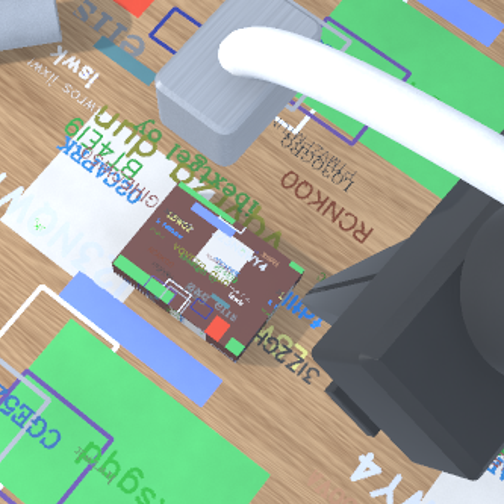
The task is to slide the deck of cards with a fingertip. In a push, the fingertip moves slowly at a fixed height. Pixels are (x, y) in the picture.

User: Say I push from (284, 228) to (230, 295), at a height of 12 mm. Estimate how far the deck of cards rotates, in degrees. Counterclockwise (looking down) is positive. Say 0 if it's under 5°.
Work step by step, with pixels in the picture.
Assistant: In the picture, it goes mostly down.
The center of mass is at (207, 271).
The push's line passes right of the center of mass.
Pushing down, right of the center of mass, turns it clockwise.
Answer: -36
